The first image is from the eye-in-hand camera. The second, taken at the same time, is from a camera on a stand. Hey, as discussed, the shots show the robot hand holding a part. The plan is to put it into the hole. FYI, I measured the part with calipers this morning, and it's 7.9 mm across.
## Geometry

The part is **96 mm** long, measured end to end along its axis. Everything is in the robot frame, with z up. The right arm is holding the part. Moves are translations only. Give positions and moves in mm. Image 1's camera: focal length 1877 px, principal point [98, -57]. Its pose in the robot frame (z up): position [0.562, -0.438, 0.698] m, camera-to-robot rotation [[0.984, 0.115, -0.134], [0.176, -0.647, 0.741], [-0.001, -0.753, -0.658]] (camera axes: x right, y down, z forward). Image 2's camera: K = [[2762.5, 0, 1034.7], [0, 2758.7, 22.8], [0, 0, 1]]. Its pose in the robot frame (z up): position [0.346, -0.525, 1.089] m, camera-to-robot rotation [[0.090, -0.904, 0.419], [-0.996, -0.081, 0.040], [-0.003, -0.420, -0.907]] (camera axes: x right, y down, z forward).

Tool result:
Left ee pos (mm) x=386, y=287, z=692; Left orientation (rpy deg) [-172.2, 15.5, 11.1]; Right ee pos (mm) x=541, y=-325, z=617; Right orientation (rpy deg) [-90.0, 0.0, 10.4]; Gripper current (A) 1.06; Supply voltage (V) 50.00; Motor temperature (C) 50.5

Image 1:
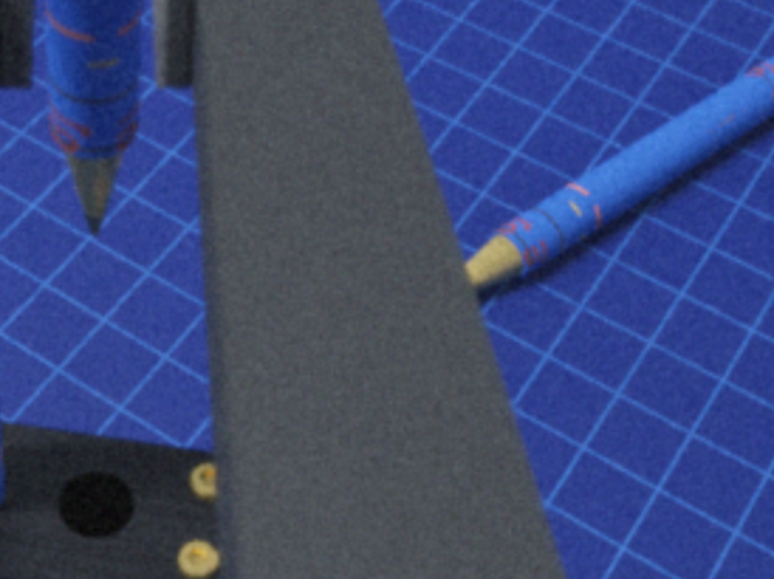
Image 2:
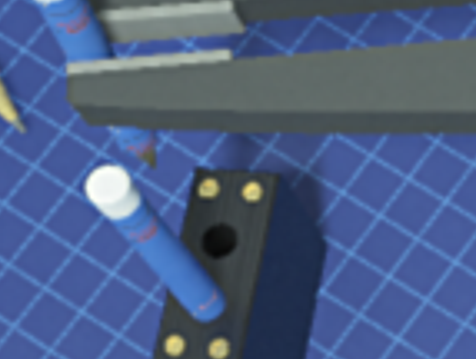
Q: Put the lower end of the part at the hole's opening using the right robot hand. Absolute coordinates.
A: x=541, y=-327, z=573

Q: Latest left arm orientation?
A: [-172.2, 15.5, 11.1]

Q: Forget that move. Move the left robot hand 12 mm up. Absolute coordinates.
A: x=386, y=287, z=704
